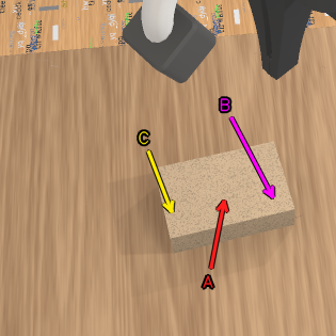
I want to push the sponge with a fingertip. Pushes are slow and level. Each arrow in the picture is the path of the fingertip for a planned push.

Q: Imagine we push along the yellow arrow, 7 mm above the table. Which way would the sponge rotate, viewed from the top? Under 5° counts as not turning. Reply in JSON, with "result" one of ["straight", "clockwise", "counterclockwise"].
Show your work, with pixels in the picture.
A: The push goes from (148, 151) to (171, 211).
In the picture, it goes mostly down.
The center of mass is at (224, 196). Projected to the push's height, it's at (225, 200).
The push's line passes left of the center of mass.
Pushing down, left of the center of mass, turns it counterclockwise.
Answer: {"result": "counterclockwise"}
